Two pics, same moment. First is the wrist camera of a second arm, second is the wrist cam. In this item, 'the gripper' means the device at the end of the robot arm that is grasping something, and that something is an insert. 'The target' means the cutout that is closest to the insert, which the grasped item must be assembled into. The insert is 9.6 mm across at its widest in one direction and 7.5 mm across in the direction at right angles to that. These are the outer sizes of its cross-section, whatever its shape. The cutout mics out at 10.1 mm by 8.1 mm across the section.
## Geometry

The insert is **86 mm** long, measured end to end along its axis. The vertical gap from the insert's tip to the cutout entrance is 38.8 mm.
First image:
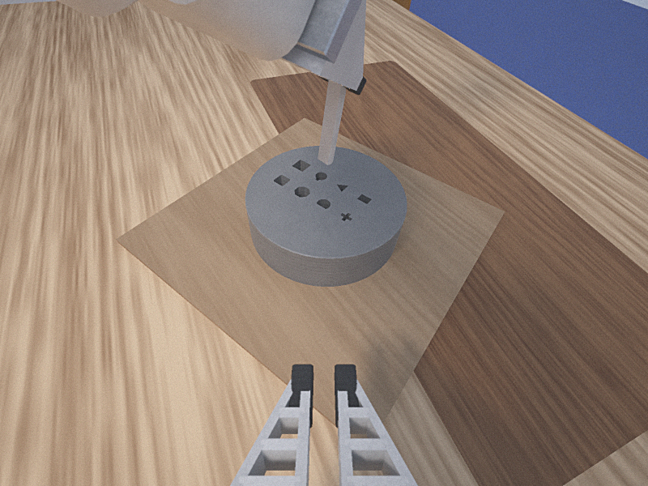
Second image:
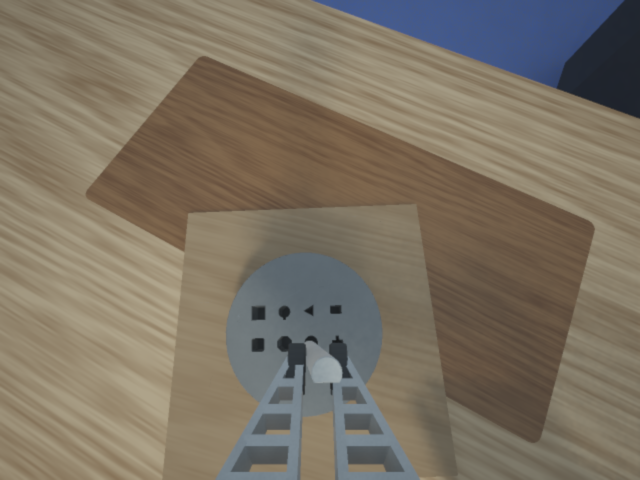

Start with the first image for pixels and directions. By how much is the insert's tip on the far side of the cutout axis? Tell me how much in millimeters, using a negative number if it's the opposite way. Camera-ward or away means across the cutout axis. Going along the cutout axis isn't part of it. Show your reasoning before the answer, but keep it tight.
Tip at (325, 160), cutout at (323, 204)
Gap along the axis ≈ 38.8 mm
Pushed straight in, it lands at (322, 205)
Its miss has a component of 1.1 px nearer to the camera
Scale that way ≈ 0.99 px/mm
Offset = 1.1 / 0.99 = 1.1 mm
Final answer: -1.1

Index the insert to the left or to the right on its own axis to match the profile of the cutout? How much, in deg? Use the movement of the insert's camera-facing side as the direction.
Right, 2°

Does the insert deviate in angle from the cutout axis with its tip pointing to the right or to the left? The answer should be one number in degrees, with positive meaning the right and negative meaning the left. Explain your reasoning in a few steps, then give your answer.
Tip at (325, 160)
30 mm back along its center line: (332, 117)
If it were straight, that would be at (328, 115)
The difference has a component of 4.2 px to the right
At about 1.82 px/mm, that's 4.2 / 1.82 = 2.3 mm
Its back end leans asin(2.3 / 30) = 4° that way, so its tip points to the left
Final answer: -4

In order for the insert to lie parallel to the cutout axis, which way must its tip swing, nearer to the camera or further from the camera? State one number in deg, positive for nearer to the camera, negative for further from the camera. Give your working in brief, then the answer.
Tip at (325, 160)
30 mm back along its center line: (332, 117)
If it were straight, that would be at (328, 115)
The difference has a component of 1.6 px nearer to the camera
At about 0.98 px/mm, that's 1.6 / 0.98 = 1.6 mm
Its back end leans asin(1.6 / 30) = 3° that way, so its tip points further from the camera
Final answer: 3

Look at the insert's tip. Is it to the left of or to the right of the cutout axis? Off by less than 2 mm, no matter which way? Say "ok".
ok
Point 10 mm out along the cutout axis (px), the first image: (324, 193)
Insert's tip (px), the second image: (309, 349)
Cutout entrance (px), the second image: (311, 342)
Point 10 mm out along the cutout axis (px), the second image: (310, 343)
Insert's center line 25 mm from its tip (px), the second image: (312, 353)
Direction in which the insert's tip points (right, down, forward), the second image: [-0.09, 0.28, 0.96]
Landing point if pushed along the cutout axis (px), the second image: (311, 344)
